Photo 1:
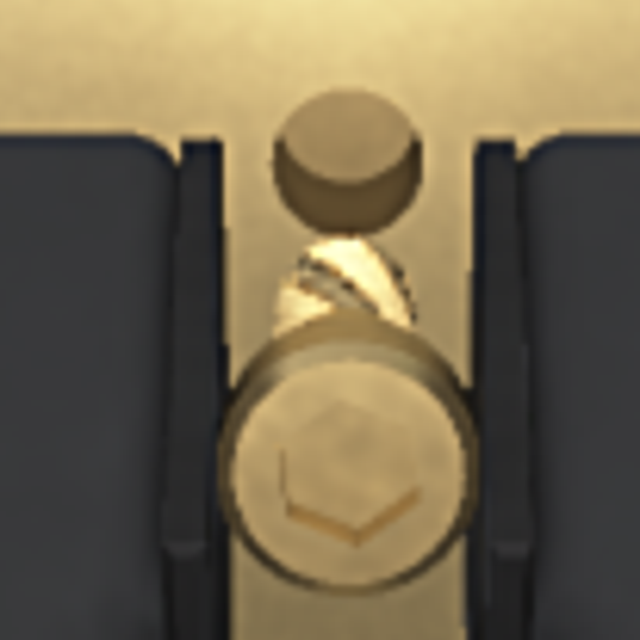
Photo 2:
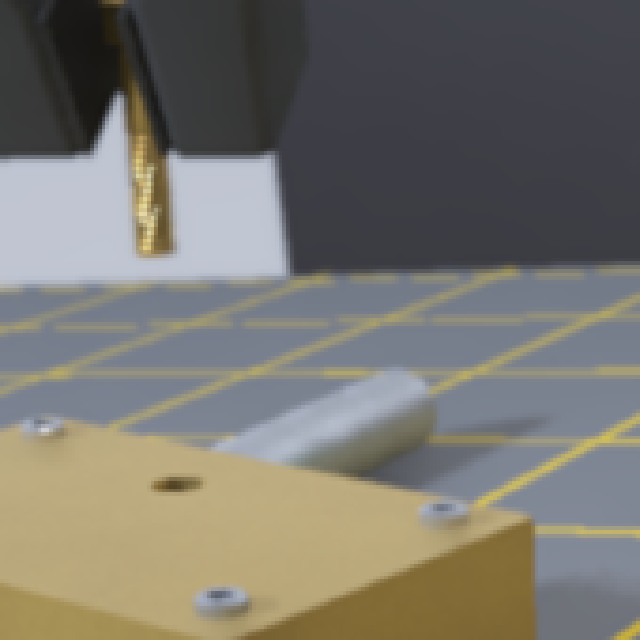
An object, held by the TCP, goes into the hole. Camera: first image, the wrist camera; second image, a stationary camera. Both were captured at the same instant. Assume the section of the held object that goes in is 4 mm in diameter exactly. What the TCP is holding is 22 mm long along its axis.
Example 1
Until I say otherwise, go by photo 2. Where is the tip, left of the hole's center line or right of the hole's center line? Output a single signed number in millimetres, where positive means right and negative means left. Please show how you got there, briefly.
Tip at (155, 253), hole at (177, 484)
Gap along the axis ≈ 21.6 mm
Pushed straight in, it lands at (173, 487)
Its miss has a component of 4.4 px left
Scale that way ≈ 10.82 px/mm
Offset = 4.4 / 10.82 = 0.4 mm
Answer: -0.4

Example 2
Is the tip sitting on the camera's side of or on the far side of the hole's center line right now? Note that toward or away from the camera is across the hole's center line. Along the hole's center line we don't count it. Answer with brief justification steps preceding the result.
Tip at (155, 253), hole at (177, 484)
Gap along the axis ≈ 21.6 mm
Pushed straight in, it lands at (173, 487)
Its miss has a component of 2.6 px towards the camera
Scale that way ≈ 3.06 px/mm
Offset = 2.6 / 3.06 = 0.8 mm
Answer: camera's side
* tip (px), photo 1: (345, 306)
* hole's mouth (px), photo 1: (347, 163)
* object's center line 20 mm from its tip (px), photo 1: (348, 454)
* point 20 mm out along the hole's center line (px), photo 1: (348, 264)
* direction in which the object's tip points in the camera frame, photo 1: [0.00, -0.23, 0.97]
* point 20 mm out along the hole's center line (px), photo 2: (161, 268)
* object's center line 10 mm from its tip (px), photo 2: (146, 138)
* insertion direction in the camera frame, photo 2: [0.05, 0.93, 0.37]
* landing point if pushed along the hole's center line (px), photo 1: (345, 191)
